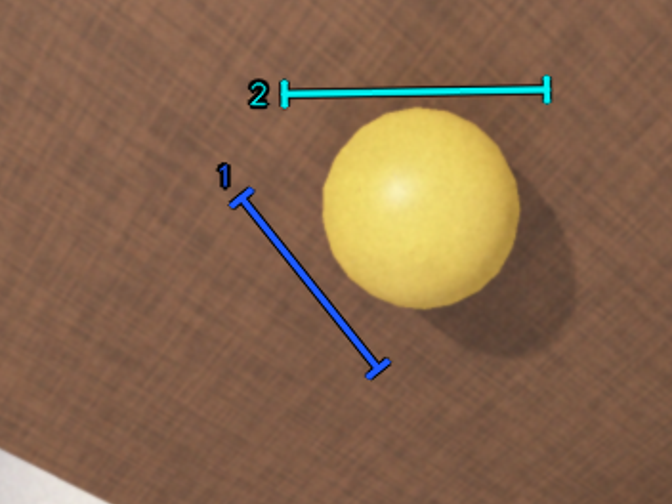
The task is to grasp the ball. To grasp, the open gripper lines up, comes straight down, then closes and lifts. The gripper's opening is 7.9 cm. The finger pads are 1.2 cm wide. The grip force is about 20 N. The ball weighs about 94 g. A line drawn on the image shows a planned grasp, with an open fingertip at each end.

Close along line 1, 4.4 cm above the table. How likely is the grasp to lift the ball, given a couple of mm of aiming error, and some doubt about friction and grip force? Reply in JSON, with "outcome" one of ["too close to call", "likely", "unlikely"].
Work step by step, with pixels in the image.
Open fingertips: [241, 197] and [378, 368]
Way in: clear.
Between the pads: nothing. They close 0.7 cm to the side of it.
Answer: {"outcome": "unlikely"}
